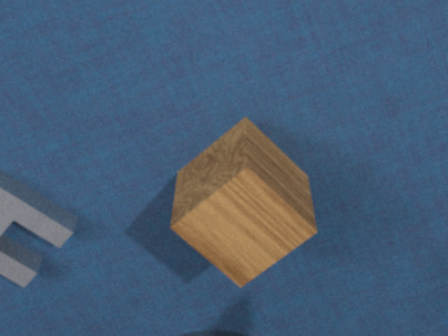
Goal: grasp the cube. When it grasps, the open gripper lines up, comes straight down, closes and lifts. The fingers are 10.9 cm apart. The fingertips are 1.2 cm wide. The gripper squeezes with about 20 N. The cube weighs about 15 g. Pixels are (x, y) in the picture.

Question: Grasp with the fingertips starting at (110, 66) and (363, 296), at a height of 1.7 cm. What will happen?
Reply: It's held firmly, and lifts cleanly.
